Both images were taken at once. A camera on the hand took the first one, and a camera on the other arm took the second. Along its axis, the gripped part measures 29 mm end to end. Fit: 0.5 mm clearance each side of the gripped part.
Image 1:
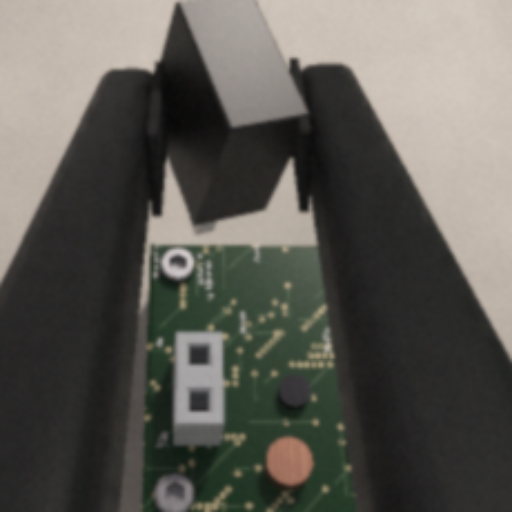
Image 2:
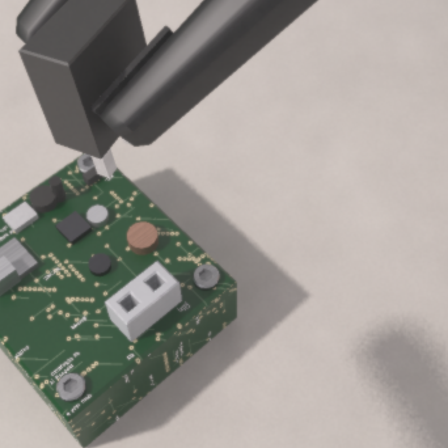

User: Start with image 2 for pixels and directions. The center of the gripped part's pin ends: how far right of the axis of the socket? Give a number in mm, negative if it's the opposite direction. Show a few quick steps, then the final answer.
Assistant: Lower end at (120, 155), socket at (142, 291)
Gap along the axis ≈ 58.3 mm
Pushed straight in, it lands at (150, 302)
Its miss has a component of 6.2 px right
Scale that way ≈ 4.27 px/mm
Offset = 6.2 / 4.27 = 1.5 mm
Answer: 1.5
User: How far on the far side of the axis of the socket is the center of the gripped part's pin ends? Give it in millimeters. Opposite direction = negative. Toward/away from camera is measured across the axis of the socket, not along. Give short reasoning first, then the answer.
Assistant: Image 2: lower end at (120, 155), socket at (142, 291)
Image 1: lower end at (190, 197), socket at (199, 377)
Let g be the gap along the axis, d the offset away from image 2's camera, and s the offset to the right in image 2
s ≈ 1.5 mm
In image 2 it looks 23.8 mm out along the axis: 0.46 g + 0.89 d - 0.01 s = 23.8
In image 1 it looks 21.3 mm out along the axis: 0.37 g - 0.36 d - 0.86 s = 21.3
Solving: g = 57.9 mm, d = -3.2 mm
Answer: -3.2
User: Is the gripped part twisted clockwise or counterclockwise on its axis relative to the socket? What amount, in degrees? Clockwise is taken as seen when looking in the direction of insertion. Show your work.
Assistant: Across its lower end, its midline runs from (103, 175) to (136, 134)
Matched to the socket, that would run from (96, 171) to (143, 138)
So it's rolled about 19° counterclockwise
Answer: 19° counterclockwise
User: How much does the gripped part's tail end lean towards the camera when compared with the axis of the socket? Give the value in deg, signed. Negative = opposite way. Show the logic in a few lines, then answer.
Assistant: If it were straight, the gripped part would be seen about 37° from end-on
It's seen about 45° from end-on
Its tail end leans 45 - 37 = 8° away from the camera, so its lower end points towards the camera
Answer: -8
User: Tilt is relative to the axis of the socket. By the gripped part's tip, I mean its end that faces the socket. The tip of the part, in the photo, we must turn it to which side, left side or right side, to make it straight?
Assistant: left
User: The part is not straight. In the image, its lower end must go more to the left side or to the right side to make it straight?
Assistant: left
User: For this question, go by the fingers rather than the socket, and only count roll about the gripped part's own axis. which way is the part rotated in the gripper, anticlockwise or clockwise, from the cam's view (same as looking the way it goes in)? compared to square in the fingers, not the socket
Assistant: anticlockwise
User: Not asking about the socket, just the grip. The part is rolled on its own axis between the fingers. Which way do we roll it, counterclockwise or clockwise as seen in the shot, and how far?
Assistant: Clockwise, 19°
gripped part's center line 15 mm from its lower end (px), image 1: (215, 130)
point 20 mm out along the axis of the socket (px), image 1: (204, 327)
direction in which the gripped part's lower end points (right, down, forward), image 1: [-0.22, 0.61, 0.76]
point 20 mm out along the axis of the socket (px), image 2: (132, 250)
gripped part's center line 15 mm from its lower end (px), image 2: (99, 90)
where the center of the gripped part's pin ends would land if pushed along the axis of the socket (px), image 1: (178, 375)
